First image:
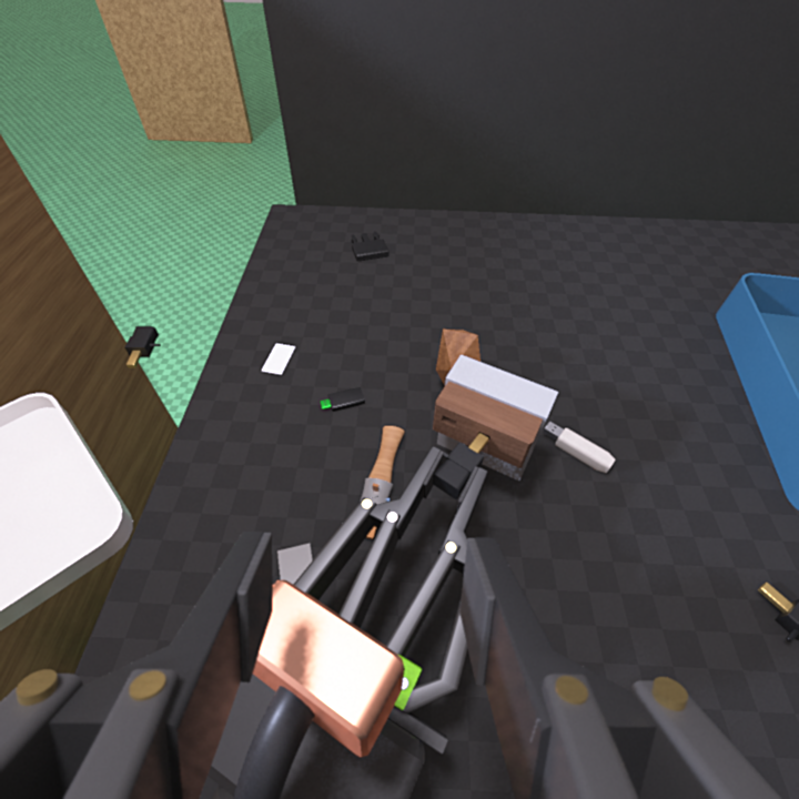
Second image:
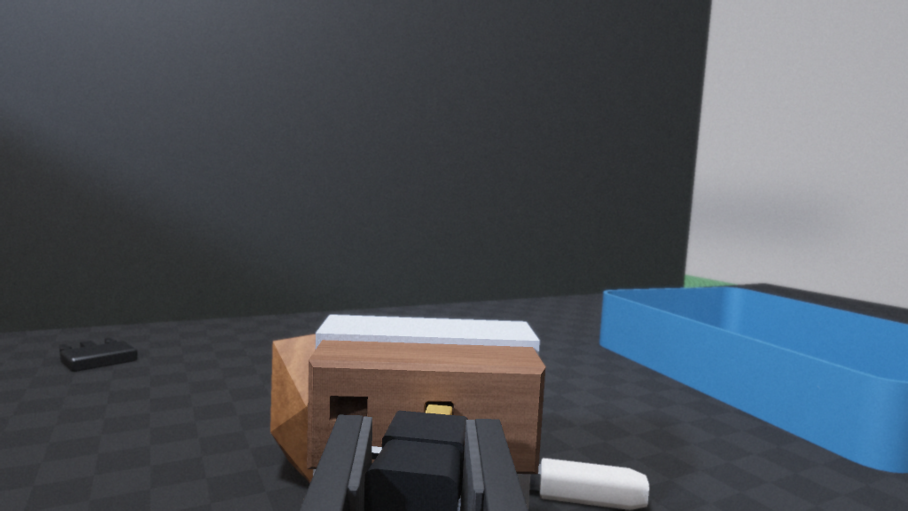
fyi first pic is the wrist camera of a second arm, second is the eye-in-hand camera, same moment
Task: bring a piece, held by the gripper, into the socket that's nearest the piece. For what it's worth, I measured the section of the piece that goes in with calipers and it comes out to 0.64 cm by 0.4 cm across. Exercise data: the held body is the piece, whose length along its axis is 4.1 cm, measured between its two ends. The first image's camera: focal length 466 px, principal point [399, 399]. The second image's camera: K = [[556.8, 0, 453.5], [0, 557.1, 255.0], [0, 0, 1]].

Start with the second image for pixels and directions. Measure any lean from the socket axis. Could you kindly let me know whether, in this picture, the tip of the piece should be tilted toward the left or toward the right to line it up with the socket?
The tip should be tilted toward the left.
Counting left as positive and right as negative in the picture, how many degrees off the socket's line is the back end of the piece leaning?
8.8°
